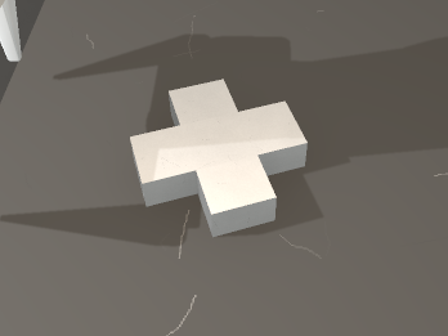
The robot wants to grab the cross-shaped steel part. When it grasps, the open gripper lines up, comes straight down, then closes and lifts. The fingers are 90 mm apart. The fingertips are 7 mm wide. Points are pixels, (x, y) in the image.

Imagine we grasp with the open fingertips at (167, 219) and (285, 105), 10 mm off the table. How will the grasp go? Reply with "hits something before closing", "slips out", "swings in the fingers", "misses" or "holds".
holds
